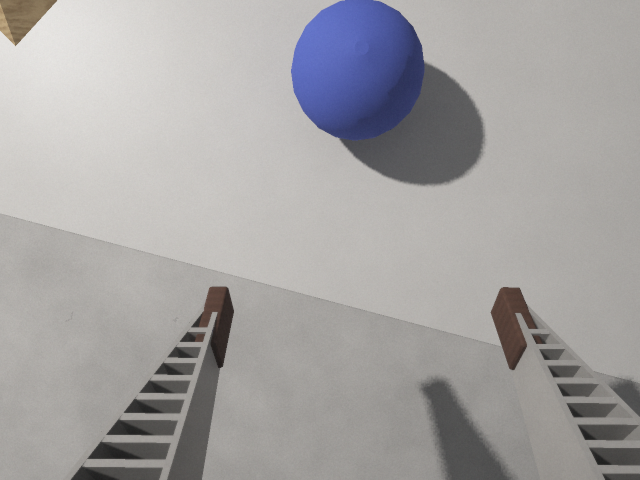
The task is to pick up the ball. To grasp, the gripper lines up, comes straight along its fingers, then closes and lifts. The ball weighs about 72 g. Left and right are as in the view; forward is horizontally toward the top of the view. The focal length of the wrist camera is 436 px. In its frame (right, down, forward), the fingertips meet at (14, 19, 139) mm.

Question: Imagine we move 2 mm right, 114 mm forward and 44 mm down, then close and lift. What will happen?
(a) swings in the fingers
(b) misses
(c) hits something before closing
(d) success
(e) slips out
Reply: e

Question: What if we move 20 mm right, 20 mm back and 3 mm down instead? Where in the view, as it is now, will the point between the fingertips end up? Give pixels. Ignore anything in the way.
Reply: (423, 357)

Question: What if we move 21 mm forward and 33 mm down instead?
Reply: (356, 229)

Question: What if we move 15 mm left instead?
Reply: (316, 299)

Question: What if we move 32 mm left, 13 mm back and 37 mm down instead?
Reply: (277, 312)
